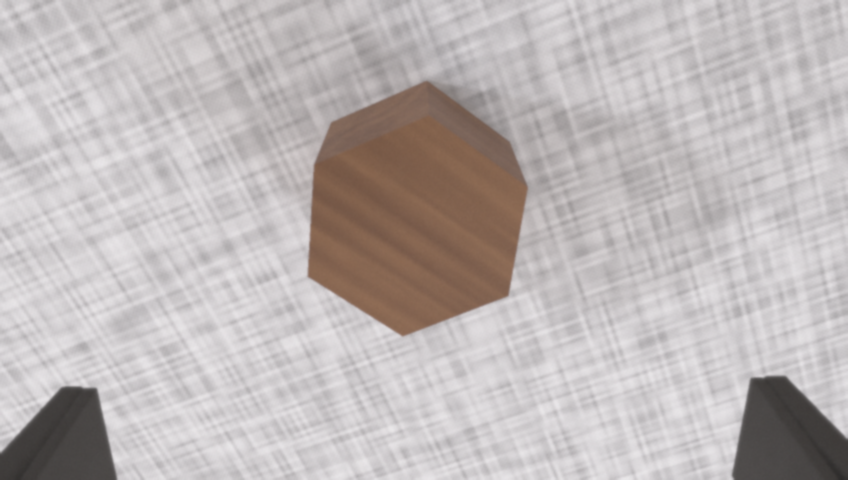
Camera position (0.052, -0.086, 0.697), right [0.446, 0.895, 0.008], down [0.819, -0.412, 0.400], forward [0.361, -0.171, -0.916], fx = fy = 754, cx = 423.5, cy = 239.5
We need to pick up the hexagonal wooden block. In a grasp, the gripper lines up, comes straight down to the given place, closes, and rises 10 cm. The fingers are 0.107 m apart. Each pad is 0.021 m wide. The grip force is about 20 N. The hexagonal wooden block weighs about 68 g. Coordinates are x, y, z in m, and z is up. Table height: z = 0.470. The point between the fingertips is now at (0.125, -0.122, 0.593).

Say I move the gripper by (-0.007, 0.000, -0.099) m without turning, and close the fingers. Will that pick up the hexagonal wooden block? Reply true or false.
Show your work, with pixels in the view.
Open fingertips: (224, 199) and (597, 193)
Their height above the table: 0.024 m
Way in: clear.
The fingers overlap it by 0.019 m from their tips.
Width at the pads: 0.057 m
Once gripped, the pads press on it head-on.
Weight: about 68 g
Center of mass: (415, 204), 0.003 m horizontally from the middle of where it's gripped
The pads can hold that.
Answer: true

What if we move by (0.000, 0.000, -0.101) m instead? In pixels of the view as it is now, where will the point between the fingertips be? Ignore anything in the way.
(421, 212)
